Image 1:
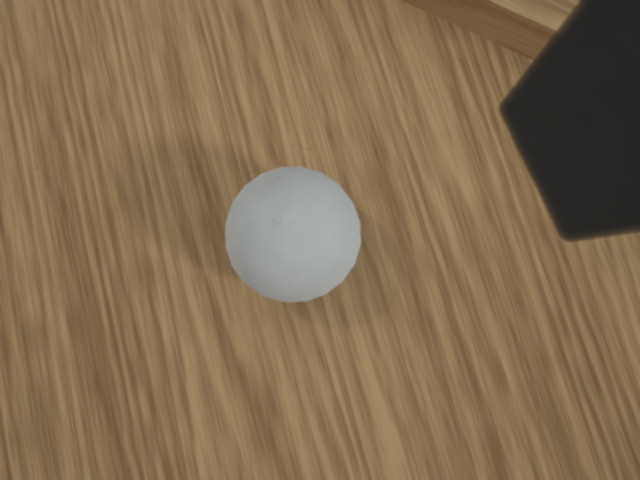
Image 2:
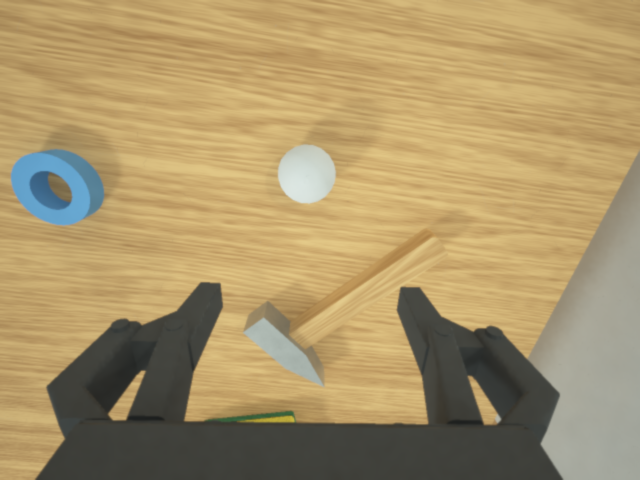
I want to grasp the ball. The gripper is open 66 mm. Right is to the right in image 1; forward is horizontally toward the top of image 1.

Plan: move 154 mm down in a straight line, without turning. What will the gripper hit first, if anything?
Nothing
